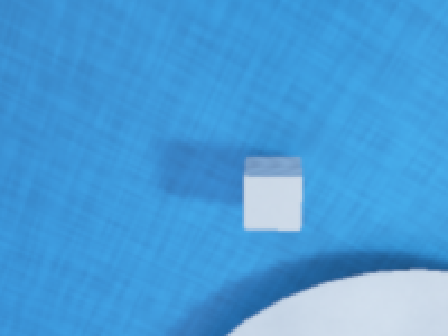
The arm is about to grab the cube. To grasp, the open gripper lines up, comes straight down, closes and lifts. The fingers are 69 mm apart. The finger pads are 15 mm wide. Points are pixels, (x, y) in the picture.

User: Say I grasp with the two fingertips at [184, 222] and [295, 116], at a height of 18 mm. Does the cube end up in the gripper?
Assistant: No
